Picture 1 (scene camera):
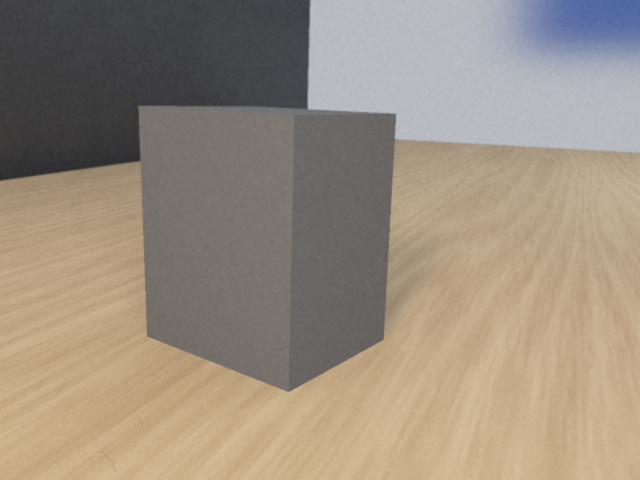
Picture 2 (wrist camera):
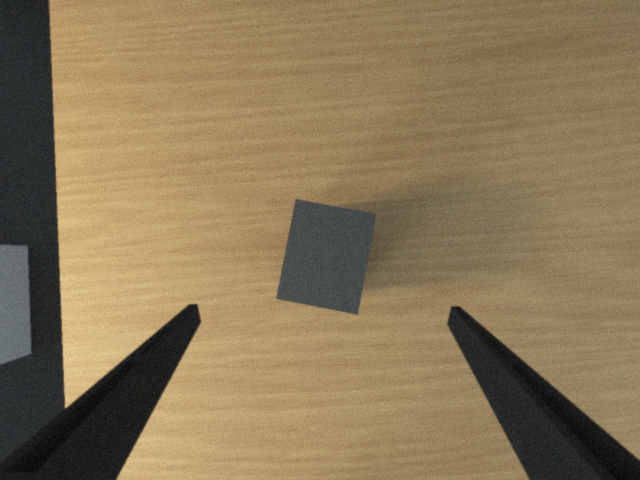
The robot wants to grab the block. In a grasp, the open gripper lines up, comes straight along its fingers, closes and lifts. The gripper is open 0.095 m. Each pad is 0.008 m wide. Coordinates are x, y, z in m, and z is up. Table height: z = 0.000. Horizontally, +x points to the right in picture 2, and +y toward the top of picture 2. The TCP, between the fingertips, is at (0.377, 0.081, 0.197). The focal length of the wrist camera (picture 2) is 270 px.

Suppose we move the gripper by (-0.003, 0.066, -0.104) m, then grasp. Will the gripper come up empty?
Yes.
